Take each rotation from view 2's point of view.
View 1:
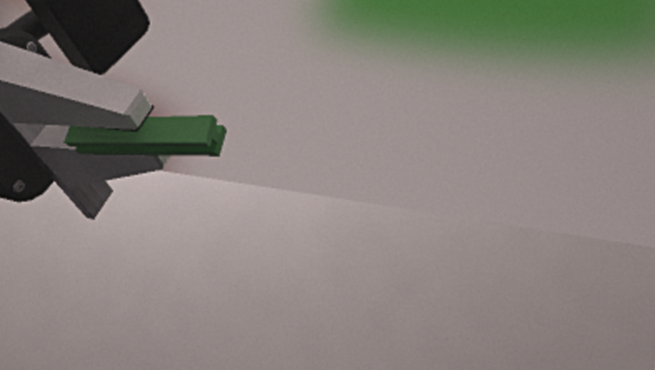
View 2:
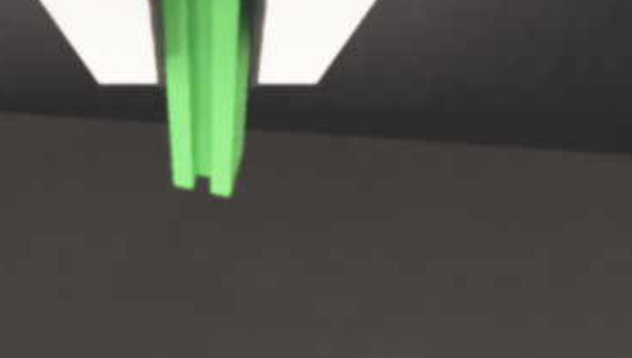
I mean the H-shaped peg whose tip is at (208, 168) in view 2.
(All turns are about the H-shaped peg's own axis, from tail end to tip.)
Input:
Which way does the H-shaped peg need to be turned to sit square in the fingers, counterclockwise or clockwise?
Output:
Counterclockwise

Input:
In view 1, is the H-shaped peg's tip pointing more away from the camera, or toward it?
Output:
Toward
